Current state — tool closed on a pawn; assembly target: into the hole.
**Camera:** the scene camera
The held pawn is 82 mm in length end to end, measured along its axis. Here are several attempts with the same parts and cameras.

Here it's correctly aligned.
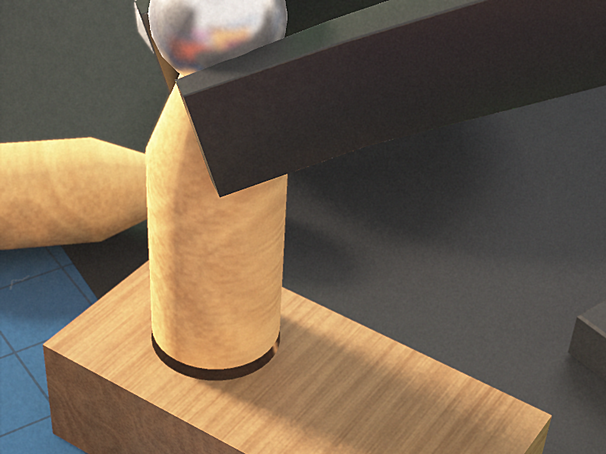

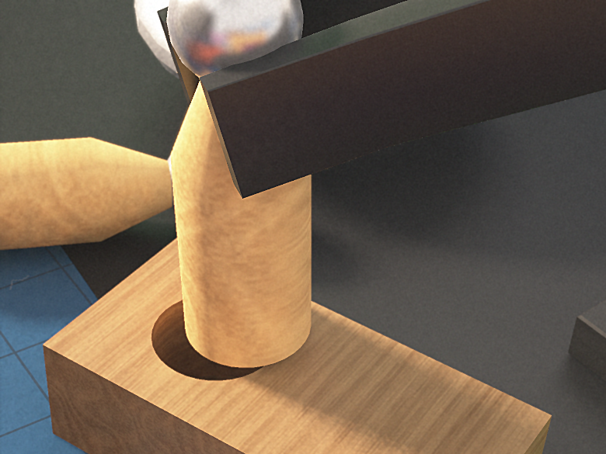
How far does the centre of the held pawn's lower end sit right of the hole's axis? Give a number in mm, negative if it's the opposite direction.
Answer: 6.6

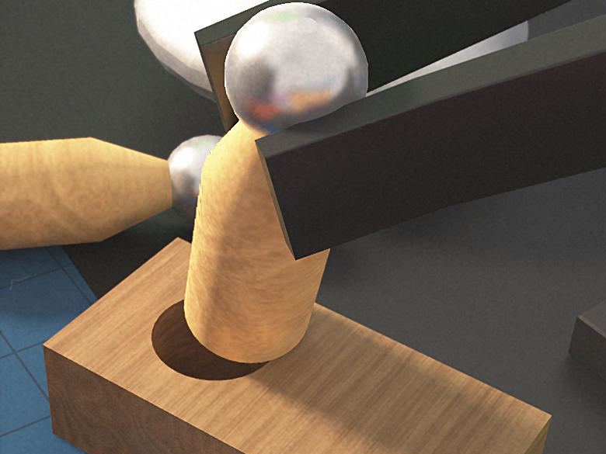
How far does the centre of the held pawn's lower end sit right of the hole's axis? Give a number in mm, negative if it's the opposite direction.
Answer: 6.2

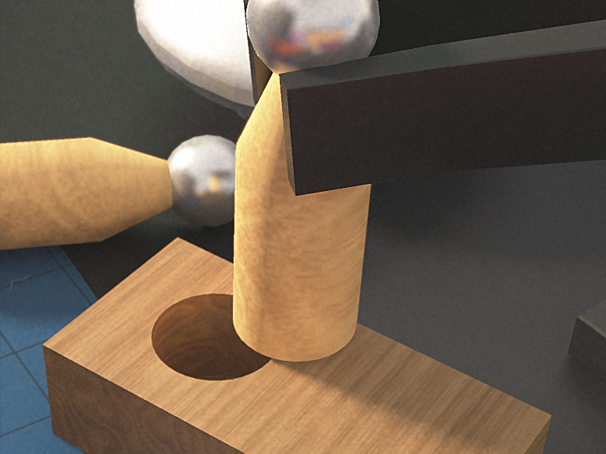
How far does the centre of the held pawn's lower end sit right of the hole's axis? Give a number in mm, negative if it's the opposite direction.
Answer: 16.1

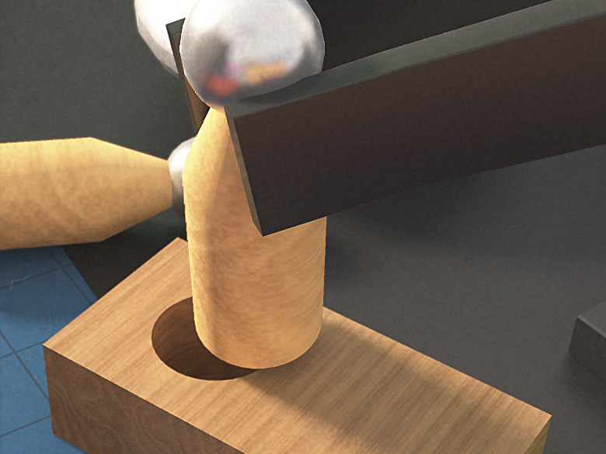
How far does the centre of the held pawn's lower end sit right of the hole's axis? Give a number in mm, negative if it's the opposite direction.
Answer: 8.6

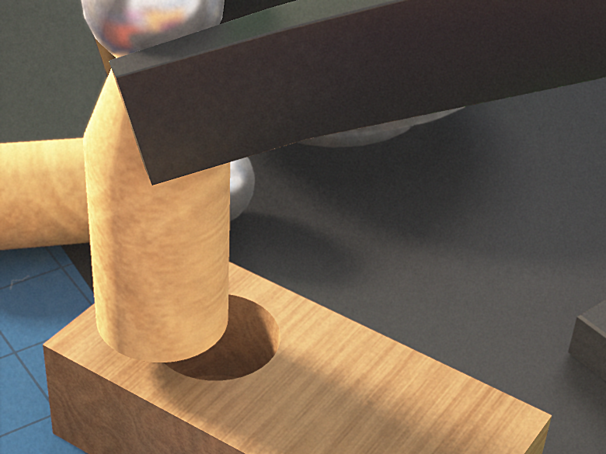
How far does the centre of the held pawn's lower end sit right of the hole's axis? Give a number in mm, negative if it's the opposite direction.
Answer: -10.6

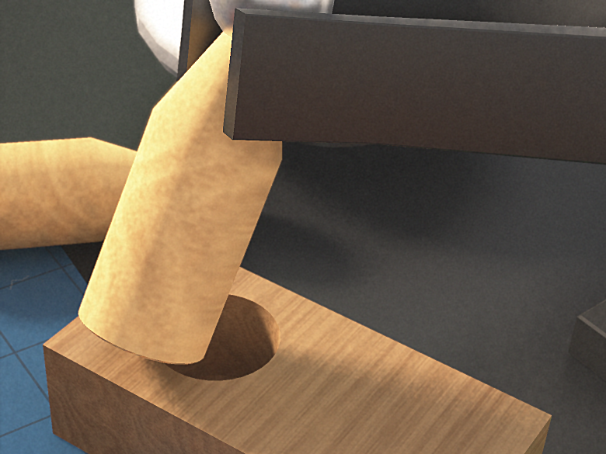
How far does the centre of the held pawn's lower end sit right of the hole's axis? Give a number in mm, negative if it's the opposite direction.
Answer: -14.7

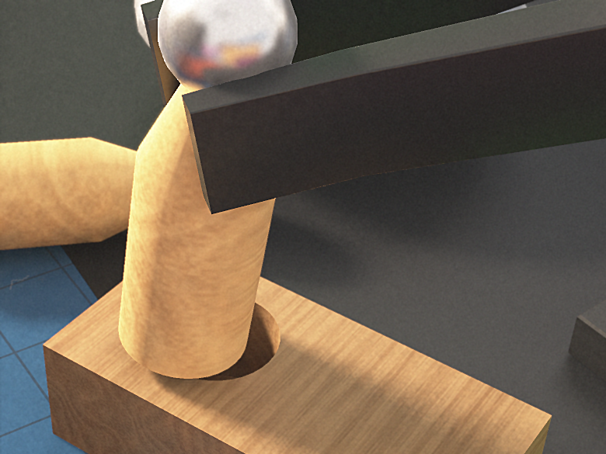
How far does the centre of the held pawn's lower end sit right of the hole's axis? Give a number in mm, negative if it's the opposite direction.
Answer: -6.6
